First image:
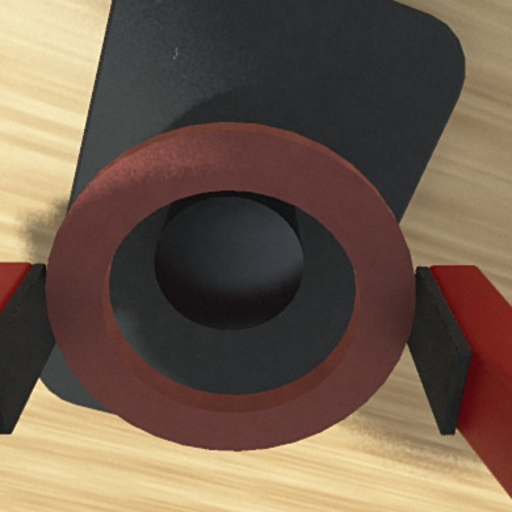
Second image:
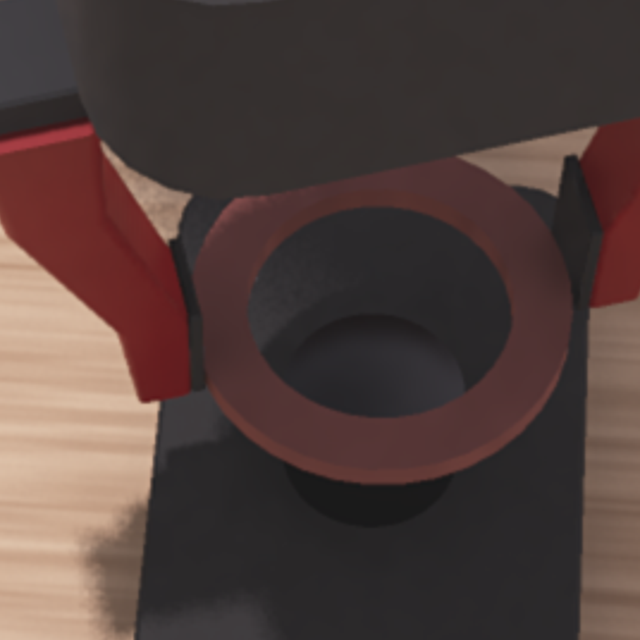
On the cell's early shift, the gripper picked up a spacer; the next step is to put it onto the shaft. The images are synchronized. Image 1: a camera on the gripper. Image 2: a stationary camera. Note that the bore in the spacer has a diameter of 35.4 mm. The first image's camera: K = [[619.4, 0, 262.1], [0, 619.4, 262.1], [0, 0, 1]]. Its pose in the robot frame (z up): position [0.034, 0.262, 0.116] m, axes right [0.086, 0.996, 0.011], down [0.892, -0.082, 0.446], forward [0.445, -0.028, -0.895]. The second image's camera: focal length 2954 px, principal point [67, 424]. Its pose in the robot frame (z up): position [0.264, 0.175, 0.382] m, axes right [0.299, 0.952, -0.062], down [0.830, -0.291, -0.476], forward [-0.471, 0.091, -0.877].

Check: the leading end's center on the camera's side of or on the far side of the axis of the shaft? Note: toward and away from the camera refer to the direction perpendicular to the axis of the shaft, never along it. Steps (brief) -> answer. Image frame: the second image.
The second image: leading end at [378, 317], shaft at [373, 391]
The first image: leading end at [232, 296], shaft at [229, 267]
Let g be the gap along the axis, d the offset away from the second image's camera, and s the offset to the right in the second image
s ≈ 0.2 mm
In the second image it looks 10.0 mm out along the axis: 0.49 g + 0.87 d = 10.0
In the first image it looks 4.2 mm out along the axis: 0.45 g - 0.87 d + 0.2 s = 4.2
Solving: g = 15.1 mm, d = 3.0 mm
So: Far side

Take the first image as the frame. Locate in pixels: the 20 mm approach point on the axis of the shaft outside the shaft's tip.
[223, 332]

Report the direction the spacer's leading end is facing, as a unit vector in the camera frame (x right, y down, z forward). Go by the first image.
[-0.01, -0.45, 0.90]

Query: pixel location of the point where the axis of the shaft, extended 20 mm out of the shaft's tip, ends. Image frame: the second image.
[377, 318]

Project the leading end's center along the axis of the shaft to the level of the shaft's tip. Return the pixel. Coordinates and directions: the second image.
[375, 372]

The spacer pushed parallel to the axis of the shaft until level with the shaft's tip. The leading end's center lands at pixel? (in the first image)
[235, 251]

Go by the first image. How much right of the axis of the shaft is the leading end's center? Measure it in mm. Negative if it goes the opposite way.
0.9
